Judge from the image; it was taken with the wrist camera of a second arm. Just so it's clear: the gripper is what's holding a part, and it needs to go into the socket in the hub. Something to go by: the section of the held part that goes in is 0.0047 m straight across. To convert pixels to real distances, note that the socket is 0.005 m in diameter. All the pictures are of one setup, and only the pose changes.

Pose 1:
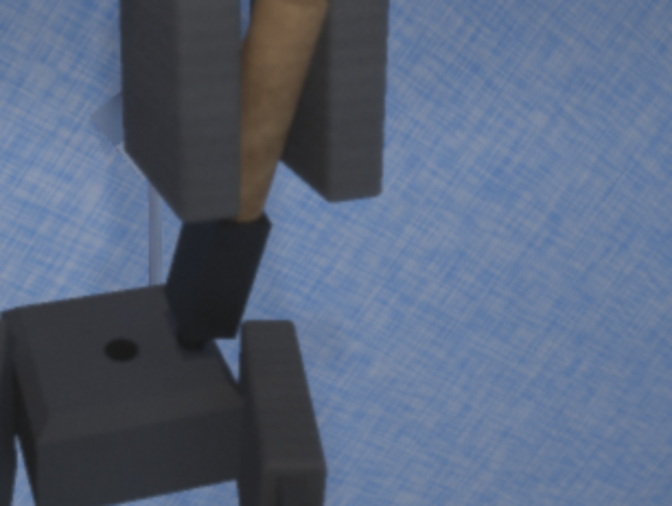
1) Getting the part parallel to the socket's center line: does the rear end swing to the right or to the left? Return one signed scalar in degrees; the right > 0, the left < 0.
-10
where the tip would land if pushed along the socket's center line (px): (190, 356)
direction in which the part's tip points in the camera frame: [-0.19, 0.85, 0.48]
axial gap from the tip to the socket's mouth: 3 mm

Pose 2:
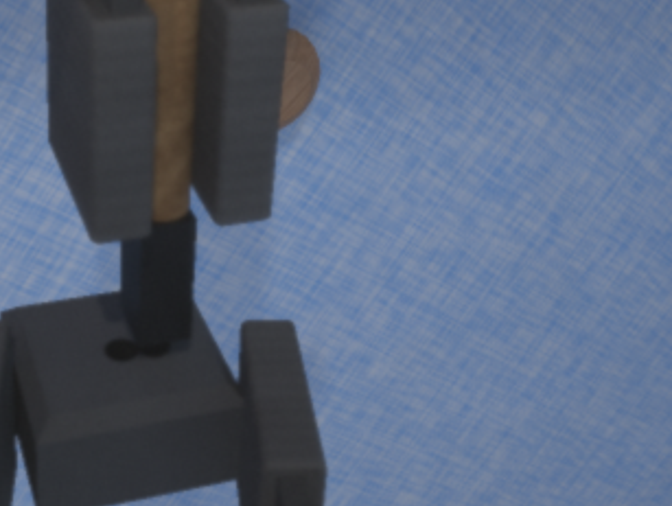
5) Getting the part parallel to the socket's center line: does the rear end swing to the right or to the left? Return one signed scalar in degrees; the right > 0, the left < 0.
0
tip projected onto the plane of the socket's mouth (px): (153, 348)
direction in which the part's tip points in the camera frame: [-0.02, 0.89, 0.45]
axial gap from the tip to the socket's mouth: 0 mm

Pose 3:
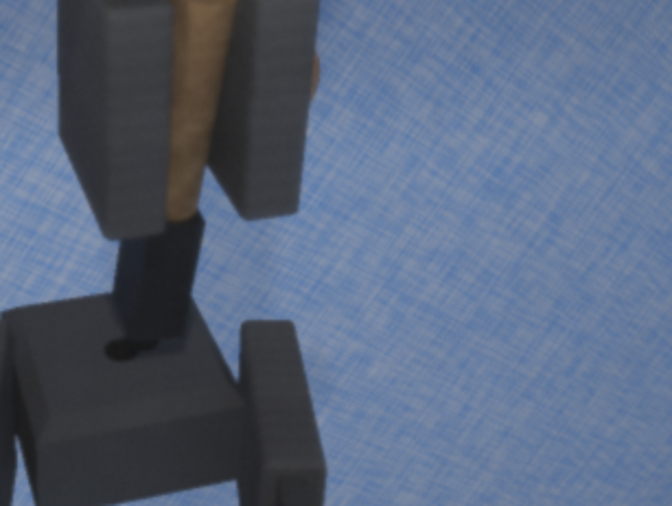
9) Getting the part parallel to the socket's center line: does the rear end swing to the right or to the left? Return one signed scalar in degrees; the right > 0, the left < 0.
-6
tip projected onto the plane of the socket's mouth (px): (141, 355)
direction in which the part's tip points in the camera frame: [-0.13, 0.86, 0.50]
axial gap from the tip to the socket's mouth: 3 mm

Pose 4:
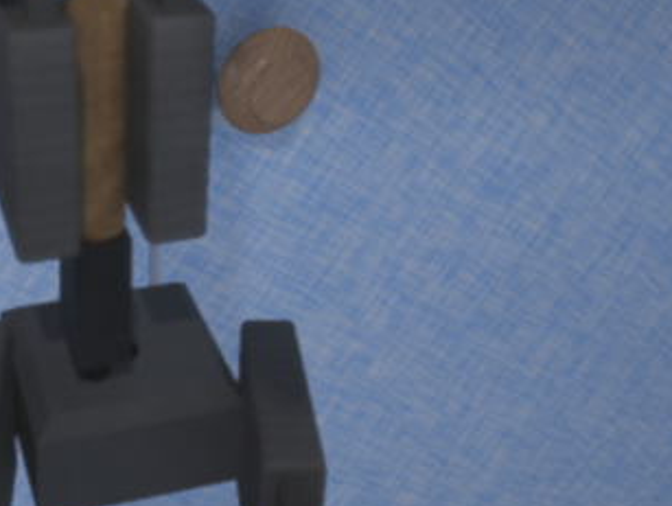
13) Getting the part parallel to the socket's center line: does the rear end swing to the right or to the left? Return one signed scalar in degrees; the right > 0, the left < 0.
1
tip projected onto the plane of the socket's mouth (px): (95, 372)
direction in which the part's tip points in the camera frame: [-0.01, 0.90, 0.43]
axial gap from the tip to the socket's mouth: 0 mm

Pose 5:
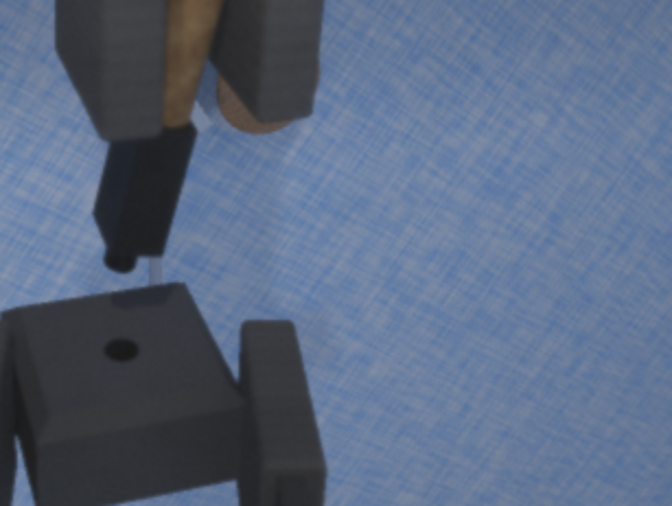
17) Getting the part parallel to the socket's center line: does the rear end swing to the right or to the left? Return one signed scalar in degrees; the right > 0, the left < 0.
-12
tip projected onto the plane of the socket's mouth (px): (117, 341)
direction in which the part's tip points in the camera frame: [-0.22, 0.88, 0.42]
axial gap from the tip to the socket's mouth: 13 mm

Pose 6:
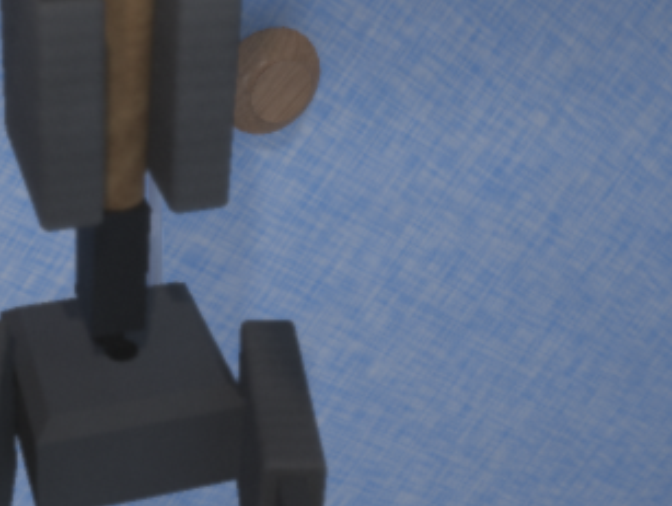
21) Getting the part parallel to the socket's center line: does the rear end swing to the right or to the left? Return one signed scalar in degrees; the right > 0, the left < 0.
-1
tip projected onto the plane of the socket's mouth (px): (108, 353)
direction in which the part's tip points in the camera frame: [-0.04, 0.89, 0.46]
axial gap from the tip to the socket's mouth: 3 mm

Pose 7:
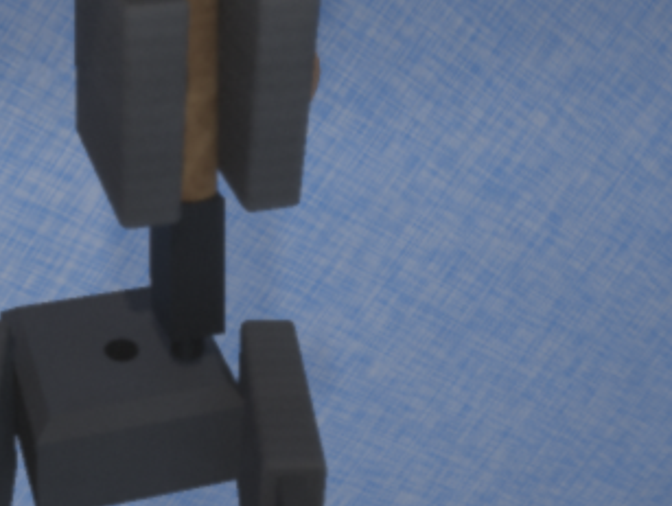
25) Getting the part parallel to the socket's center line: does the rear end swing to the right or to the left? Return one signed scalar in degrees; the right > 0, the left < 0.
3
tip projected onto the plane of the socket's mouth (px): (186, 364)
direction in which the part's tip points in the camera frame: [0.02, 0.96, 0.28]
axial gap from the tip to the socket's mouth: 2 mm

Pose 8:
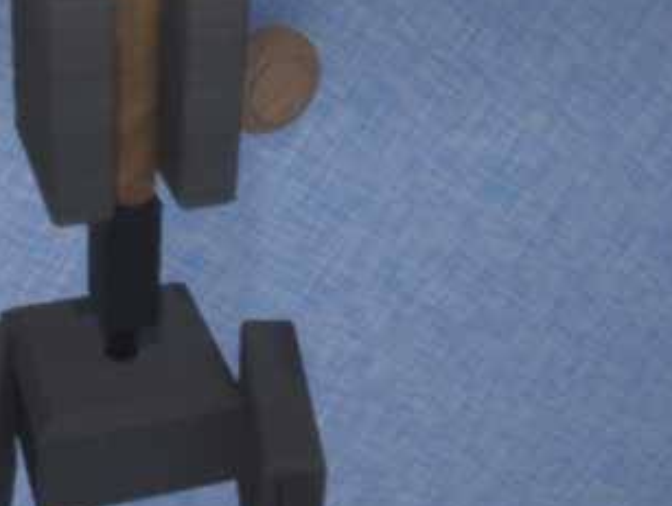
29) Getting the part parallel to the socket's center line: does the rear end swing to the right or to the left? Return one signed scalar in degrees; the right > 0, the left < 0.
0
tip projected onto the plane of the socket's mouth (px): (121, 350)
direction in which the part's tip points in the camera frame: [-0.02, 0.89, 0.45]
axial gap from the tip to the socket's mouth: 3 mm
